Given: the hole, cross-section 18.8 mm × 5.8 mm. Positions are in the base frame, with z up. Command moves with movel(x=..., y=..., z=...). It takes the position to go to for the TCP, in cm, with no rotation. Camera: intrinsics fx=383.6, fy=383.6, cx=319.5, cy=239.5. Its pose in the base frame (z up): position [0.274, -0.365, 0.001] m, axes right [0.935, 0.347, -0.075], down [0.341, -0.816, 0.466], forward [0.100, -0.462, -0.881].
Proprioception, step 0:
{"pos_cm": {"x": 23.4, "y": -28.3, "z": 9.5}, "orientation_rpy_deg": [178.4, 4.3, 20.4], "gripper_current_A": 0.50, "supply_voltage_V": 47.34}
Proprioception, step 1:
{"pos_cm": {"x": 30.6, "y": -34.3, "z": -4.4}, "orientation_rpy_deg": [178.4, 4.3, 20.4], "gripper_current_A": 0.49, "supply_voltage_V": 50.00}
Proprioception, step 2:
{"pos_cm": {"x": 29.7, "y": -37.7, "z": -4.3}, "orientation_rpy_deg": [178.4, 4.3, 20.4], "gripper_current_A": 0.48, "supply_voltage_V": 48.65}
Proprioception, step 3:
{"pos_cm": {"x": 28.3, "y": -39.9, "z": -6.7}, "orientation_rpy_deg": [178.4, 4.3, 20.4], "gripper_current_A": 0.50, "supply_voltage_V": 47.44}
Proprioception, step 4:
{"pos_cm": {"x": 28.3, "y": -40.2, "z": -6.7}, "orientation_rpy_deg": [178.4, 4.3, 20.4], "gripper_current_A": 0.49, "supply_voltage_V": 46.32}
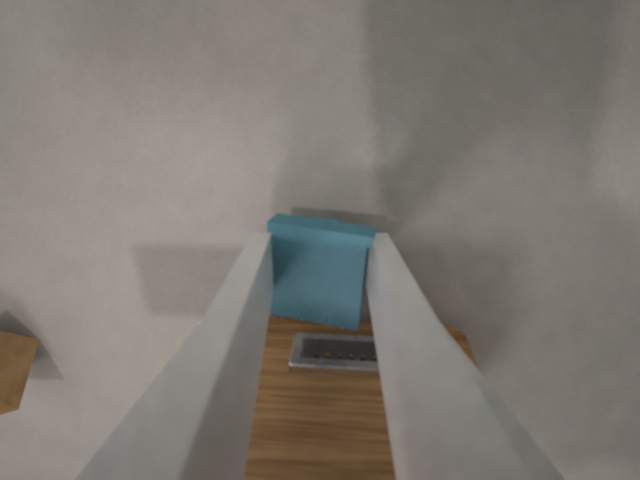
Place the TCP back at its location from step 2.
movel(x=29.7, y=-37.7, z=-4.3)
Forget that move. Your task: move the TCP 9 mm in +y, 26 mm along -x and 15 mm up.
movel(x=25.7, y=-39.3, z=-5.2)
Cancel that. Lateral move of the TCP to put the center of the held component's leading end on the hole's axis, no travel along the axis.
movel(x=28.9, y=-40.0, z=-6.6)
